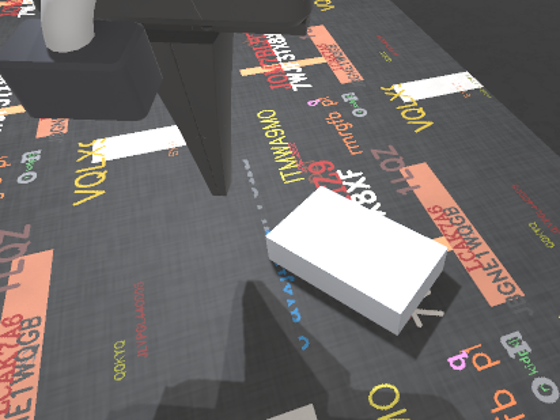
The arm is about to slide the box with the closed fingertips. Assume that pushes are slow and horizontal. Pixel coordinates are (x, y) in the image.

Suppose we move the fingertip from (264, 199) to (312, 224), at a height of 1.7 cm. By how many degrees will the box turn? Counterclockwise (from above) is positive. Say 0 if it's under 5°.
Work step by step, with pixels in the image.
In the image, it goes mostly right.
The center of mass is at (355, 253). Projected to the push's height, it's at (355, 248).
The push's line passes through the center of mass.
Pushing right, through the center of mass, slides it with almost no turn.
Answer: 0
